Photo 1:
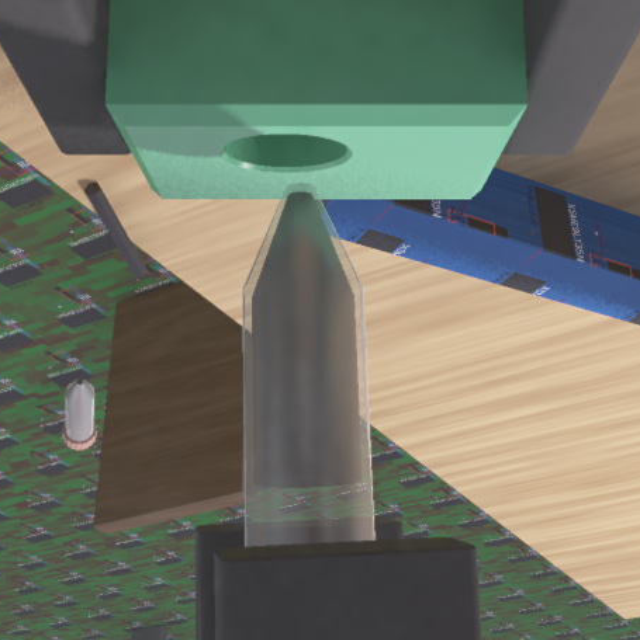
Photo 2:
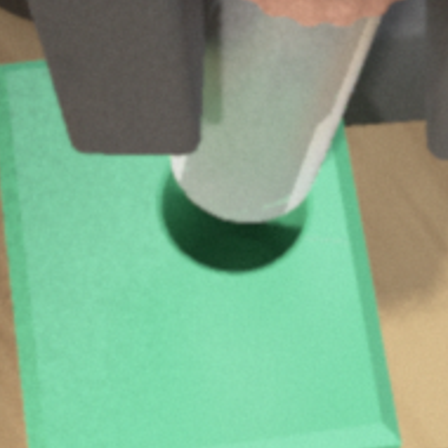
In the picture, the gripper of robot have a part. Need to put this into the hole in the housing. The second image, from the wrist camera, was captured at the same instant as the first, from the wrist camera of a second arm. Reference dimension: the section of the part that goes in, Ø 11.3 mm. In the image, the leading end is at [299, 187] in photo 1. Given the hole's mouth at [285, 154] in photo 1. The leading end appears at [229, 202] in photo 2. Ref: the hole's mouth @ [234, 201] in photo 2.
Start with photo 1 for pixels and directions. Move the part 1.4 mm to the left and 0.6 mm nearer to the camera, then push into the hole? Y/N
No. Tilt the part's rear end 5 deg further from the camera, pivoting on its leading end. Then make that move, and guide it straight in.
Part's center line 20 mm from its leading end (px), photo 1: [305, 394]
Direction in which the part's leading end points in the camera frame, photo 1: [-0.03, -0.94, 0.33]
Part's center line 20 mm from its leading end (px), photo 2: [262, 94]
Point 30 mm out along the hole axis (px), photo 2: [243, 24]
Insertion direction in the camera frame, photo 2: [-0.06, 0.39, 0.92]
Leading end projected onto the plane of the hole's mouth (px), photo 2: [229, 218]
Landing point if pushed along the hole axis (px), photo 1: [300, 156]

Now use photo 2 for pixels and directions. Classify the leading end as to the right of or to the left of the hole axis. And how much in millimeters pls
0.4 mm left
